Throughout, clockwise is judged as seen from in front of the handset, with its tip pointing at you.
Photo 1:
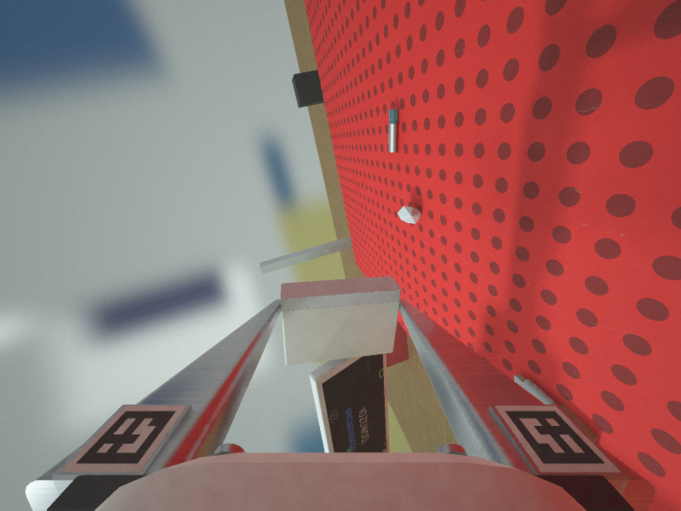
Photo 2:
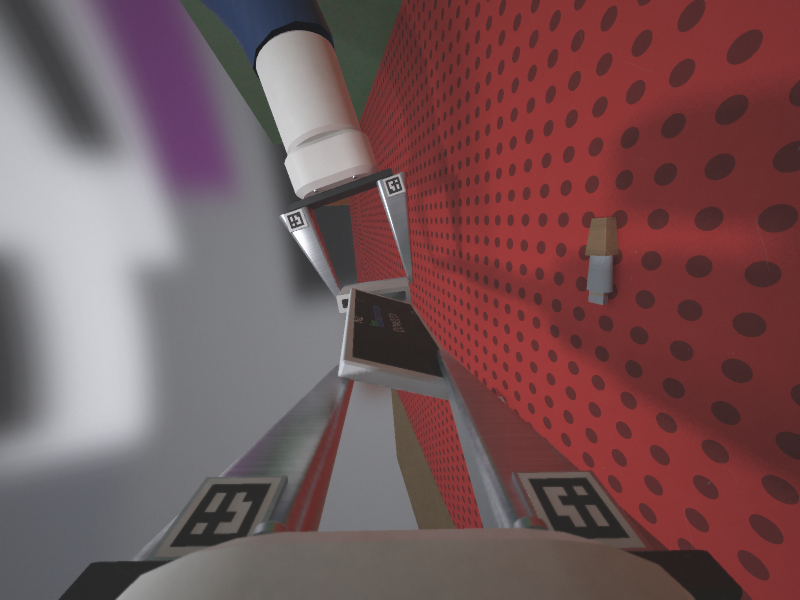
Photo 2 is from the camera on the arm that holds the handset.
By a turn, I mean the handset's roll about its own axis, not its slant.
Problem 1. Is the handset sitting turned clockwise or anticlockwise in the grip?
anticlockwise
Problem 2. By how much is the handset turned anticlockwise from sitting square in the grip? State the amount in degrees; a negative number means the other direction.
18
